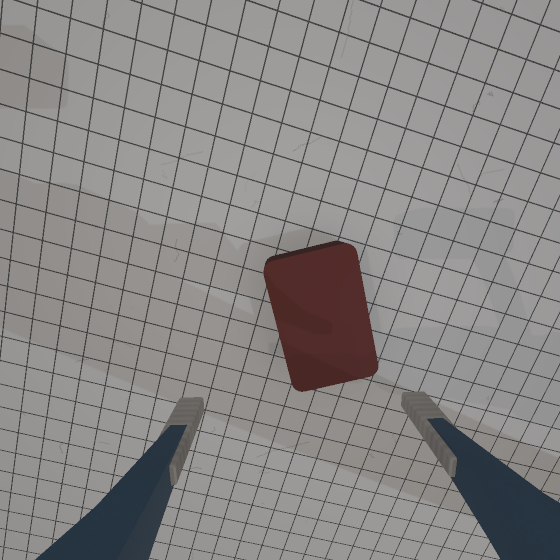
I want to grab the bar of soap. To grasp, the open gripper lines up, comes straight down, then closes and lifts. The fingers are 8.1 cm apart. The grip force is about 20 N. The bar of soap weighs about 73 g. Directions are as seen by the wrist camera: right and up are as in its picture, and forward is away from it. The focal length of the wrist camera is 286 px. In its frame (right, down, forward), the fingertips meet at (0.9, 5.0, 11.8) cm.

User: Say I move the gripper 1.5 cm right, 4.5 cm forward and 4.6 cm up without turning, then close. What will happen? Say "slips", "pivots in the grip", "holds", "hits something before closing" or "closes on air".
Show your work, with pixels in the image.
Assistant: Open fingertips: (250, 288) and (393, 285)
Their height above the table: 1.4 cm
Way in: clear.
The fingers overlap it by 0.9 cm from their tips.
Width at the pads: 5.1 cm
Once gripped, the pads press on it about 10° from head-on.
Weight: about 73 g
Center of mass: (319, 314), 1.8 cm horizontally from the middle of where it's gripped
The pads can hold that.
Answer: holds
